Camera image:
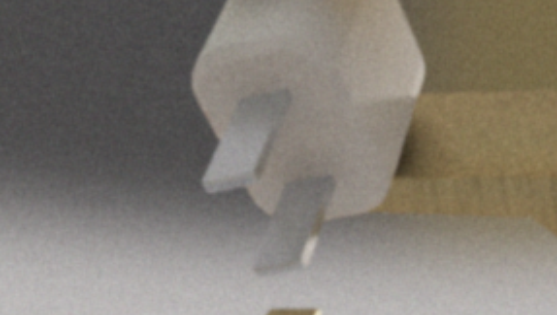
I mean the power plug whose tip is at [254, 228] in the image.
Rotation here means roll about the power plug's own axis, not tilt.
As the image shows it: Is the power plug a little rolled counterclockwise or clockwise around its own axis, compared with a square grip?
Counterclockwise

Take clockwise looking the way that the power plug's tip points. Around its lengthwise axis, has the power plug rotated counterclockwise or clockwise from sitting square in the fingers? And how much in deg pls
11° clockwise

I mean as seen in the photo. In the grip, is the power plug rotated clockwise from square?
No

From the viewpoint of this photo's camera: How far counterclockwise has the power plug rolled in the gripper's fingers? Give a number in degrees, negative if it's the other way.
11
